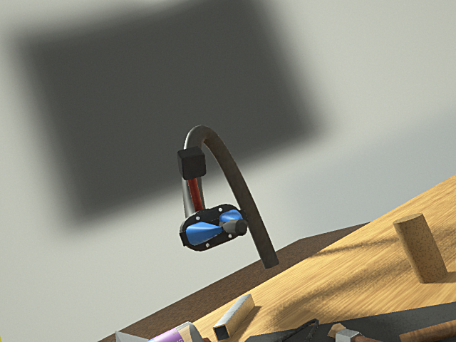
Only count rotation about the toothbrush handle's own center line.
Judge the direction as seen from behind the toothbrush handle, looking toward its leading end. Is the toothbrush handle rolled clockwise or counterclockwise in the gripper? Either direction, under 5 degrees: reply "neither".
Counterclockwise

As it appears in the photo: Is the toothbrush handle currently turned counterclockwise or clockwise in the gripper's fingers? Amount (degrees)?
Clockwise, 27 degrees

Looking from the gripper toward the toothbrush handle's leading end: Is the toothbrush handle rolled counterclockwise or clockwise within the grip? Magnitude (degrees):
Counterclockwise, 27 degrees
